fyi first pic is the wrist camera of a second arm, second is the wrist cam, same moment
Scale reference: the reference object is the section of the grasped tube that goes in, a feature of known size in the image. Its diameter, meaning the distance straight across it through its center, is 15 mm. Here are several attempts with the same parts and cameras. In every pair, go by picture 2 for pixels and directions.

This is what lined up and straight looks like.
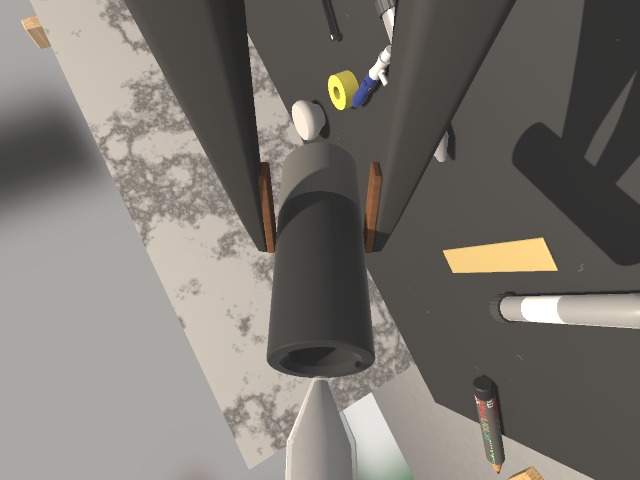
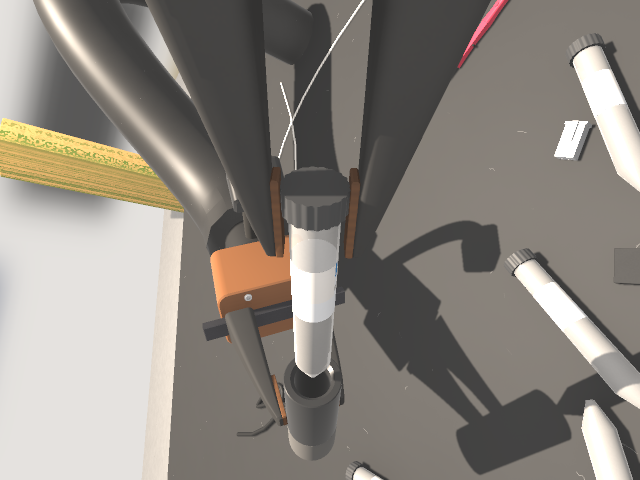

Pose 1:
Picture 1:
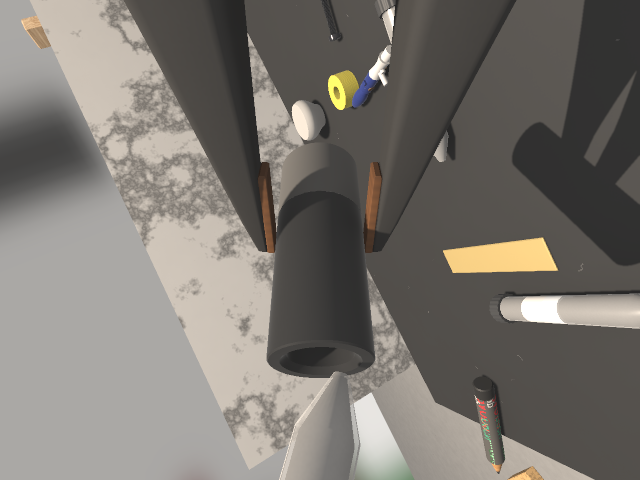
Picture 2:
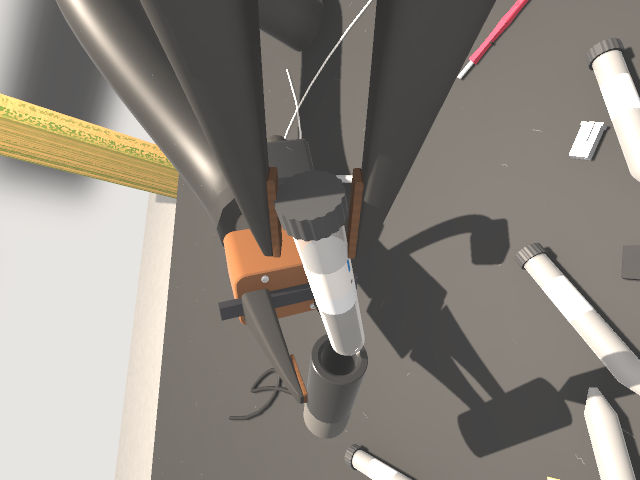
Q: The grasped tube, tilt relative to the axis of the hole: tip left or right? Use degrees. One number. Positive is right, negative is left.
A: 12
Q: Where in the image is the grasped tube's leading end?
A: [350, 351]
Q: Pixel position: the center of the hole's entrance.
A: [339, 356]
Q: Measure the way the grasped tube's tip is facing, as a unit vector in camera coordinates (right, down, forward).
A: [0.17, 0.63, 0.75]

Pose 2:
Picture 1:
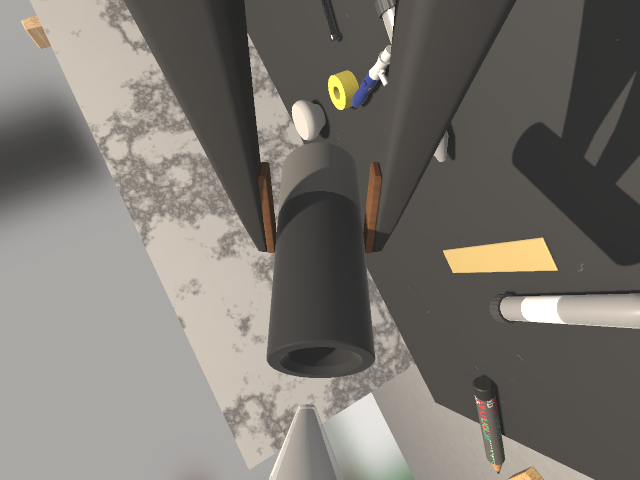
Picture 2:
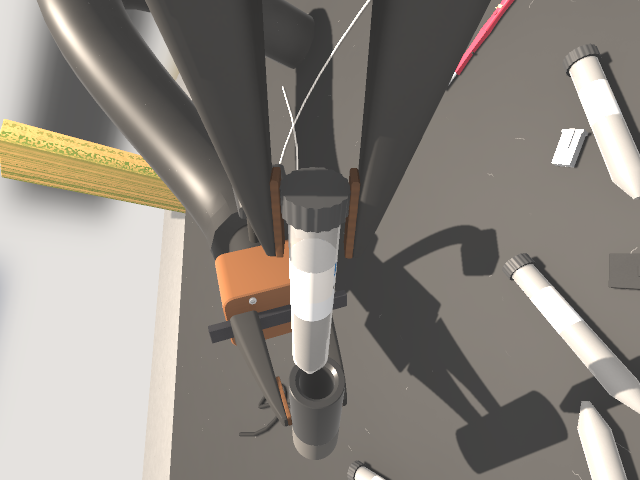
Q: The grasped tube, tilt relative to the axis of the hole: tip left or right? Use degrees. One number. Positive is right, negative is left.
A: -1
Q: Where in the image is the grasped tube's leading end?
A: [310, 369]
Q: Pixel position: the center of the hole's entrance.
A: [316, 379]
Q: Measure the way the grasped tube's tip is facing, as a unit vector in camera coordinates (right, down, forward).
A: [-0.03, 0.72, 0.69]
